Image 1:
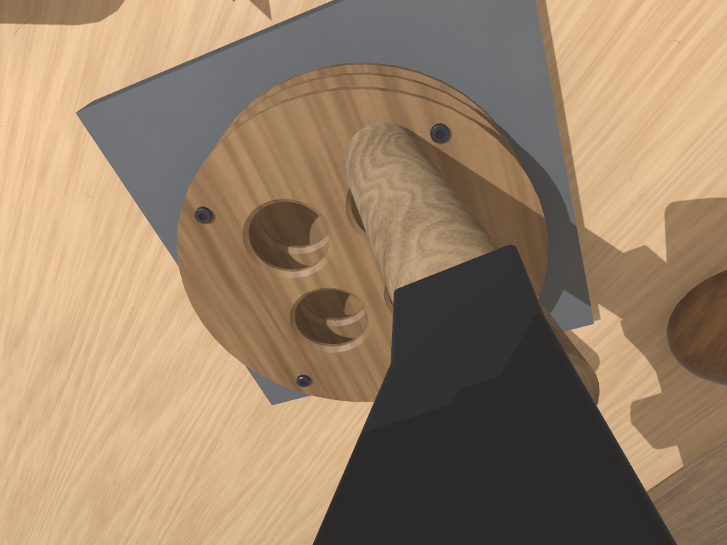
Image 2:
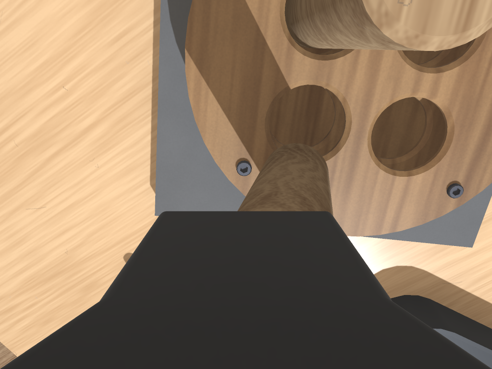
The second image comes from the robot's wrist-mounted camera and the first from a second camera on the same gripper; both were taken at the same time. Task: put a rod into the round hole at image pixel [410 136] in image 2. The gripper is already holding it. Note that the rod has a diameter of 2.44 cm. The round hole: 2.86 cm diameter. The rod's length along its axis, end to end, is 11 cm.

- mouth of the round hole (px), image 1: (288, 240)
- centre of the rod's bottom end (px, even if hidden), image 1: (380, 159)
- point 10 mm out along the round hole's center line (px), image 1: (284, 255)
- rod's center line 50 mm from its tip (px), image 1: (421, 233)
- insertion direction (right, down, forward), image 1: [0.02, -0.56, 0.83]
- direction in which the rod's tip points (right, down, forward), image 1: [-0.17, -0.53, 0.83]
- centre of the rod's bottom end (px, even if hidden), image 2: (295, 173)
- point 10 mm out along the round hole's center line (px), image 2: (422, 142)
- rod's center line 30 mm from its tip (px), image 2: (290, 199)
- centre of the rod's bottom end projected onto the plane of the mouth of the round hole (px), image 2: (294, 171)
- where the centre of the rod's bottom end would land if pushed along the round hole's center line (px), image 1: (380, 155)
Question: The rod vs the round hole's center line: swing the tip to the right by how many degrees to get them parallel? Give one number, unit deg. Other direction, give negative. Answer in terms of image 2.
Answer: -11
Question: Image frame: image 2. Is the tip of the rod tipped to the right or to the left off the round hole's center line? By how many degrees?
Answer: right, 11 degrees
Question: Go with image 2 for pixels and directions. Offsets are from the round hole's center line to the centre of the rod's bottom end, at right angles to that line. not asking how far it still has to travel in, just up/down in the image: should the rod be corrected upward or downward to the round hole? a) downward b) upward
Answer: b
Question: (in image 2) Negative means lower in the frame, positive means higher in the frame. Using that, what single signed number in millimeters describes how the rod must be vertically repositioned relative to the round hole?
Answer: +13.9 mm
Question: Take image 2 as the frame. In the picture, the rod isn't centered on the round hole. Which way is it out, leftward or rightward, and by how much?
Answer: Leftward, 42.8 mm
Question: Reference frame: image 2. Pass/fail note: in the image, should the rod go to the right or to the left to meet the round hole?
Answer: To the right
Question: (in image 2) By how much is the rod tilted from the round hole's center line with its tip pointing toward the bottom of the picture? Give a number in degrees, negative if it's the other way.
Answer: 3
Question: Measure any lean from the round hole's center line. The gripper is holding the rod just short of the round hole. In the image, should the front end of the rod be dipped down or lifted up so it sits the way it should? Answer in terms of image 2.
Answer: up
